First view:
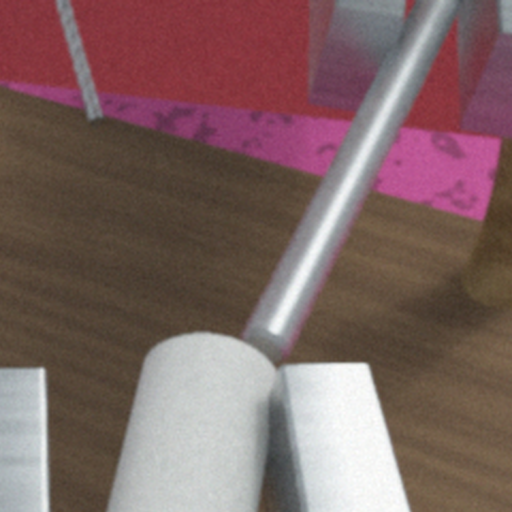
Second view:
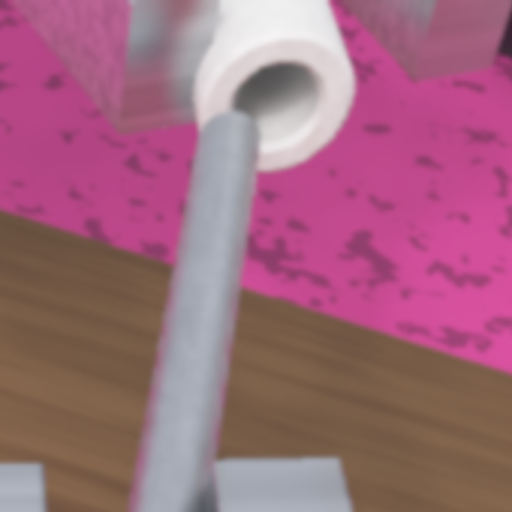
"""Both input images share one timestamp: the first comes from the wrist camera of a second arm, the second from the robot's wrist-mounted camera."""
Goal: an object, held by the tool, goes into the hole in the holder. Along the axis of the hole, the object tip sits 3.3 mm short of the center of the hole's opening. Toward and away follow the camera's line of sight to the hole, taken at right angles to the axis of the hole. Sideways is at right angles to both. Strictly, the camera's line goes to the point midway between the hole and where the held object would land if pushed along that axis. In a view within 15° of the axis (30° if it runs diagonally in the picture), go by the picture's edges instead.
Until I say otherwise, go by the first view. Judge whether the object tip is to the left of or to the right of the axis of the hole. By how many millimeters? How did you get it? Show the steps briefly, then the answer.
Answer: Leading end at (262, 350), hole at (210, 373)
Gap along the axis ≈ 3.3 mm
Pushed straight in, it lands at (256, 383)
Its miss has a component of 46.5 px right
Scale that way ≈ 13.33 px/mm
Offset = 46.5 / 13.33 = 3.5 mm
Final answer: right, 3.5 mm
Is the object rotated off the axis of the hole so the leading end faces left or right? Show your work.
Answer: Leading end at (262, 350)
30 mm back along its center line: (387, 102)
If it were straight, that would be at (310, 89)
The difference has a component of 78.1 px right
At about 11.48 px/mm, that's 78.1 / 11.48 = 6.8 mm
Its back end leans asin(6.8 / 30) = 13° that way, so its leading end points left
Final answer: left
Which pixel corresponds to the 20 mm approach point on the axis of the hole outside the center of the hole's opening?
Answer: (250, 186)
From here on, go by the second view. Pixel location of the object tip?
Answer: (230, 137)
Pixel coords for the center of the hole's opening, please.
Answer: (276, 107)
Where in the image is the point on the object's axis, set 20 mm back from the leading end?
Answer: (199, 321)
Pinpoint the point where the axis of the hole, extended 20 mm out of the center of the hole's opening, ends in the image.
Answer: (330, 292)
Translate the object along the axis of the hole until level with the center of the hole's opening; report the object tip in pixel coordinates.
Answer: (223, 109)
